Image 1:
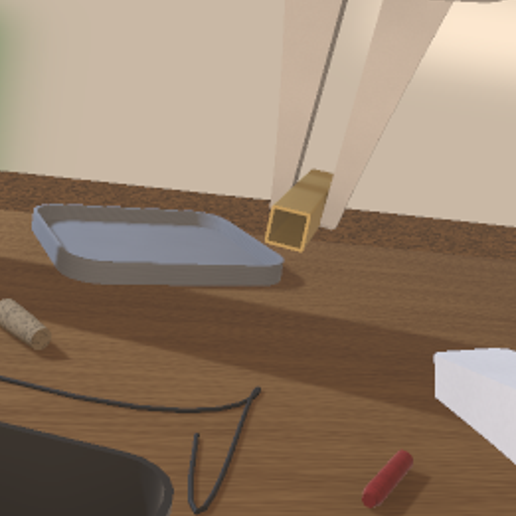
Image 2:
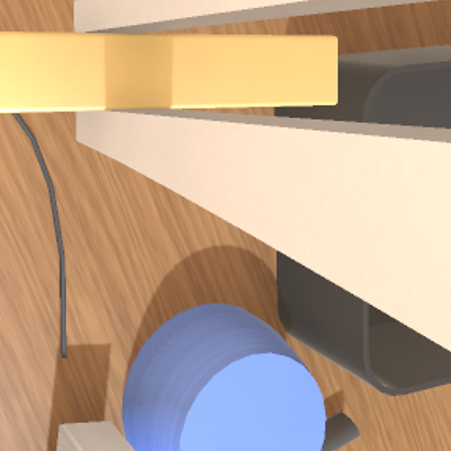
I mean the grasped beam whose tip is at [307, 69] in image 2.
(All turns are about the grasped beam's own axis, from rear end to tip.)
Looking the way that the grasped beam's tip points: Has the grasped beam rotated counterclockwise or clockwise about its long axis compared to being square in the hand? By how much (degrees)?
3.2° clockwise

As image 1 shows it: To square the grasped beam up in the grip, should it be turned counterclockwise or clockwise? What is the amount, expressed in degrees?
3.2° clockwise

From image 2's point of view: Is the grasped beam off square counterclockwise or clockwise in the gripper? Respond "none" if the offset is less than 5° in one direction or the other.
none

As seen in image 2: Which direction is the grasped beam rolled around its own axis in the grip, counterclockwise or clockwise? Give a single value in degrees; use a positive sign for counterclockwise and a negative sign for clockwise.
-3.2
